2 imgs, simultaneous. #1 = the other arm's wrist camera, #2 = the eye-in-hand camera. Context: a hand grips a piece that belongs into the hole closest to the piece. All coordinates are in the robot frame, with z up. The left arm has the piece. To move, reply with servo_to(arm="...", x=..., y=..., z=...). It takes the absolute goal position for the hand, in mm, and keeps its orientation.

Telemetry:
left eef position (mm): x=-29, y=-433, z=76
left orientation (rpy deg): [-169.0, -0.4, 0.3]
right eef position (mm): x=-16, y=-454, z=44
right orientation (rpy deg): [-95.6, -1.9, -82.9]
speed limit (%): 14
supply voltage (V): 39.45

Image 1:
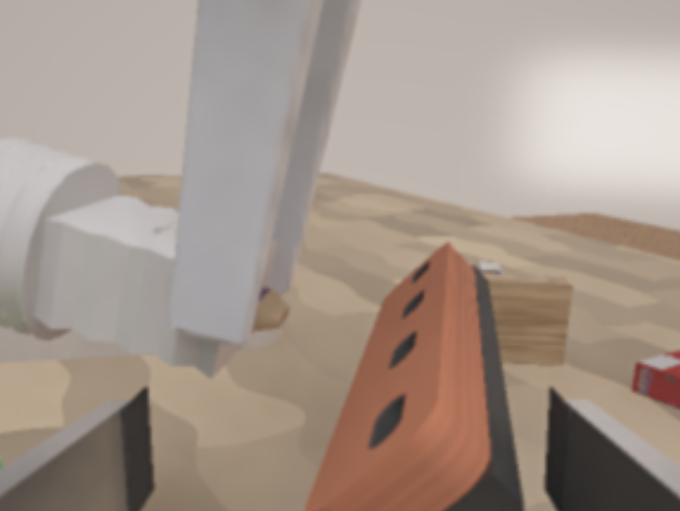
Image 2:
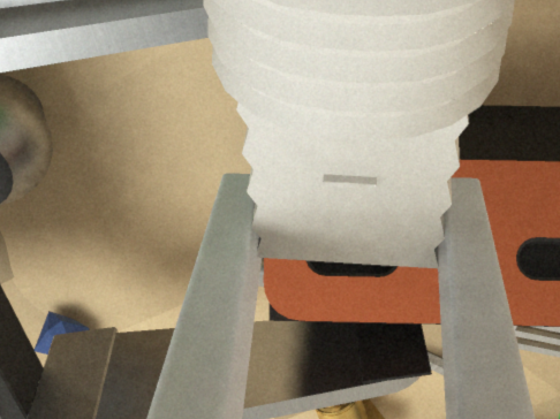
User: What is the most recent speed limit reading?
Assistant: 14%
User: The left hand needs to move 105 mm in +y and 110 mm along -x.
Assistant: servo_to(arm="left", x=-139, y=-328, z=76)
